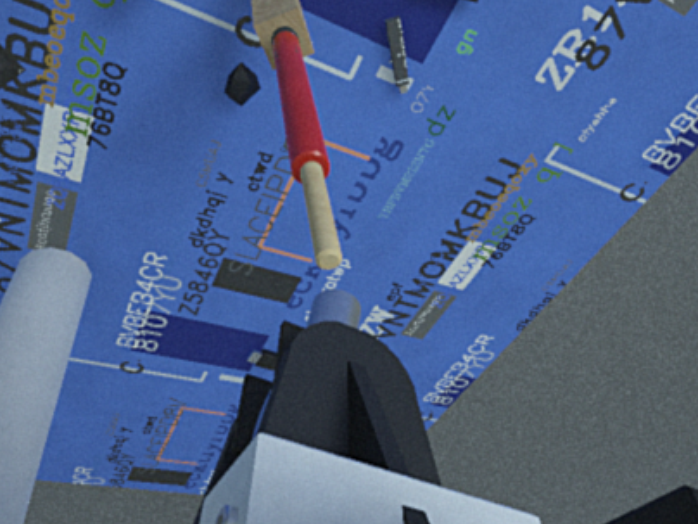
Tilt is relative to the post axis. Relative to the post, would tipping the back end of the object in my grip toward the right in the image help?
Yes
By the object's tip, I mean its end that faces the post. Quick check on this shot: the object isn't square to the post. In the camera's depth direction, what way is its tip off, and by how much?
Away from the camera, 6°
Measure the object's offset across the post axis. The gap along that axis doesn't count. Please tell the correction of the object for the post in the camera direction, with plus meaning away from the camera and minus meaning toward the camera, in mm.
-3.5 mm
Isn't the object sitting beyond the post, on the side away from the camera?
Yes
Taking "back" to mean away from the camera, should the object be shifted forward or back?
forward
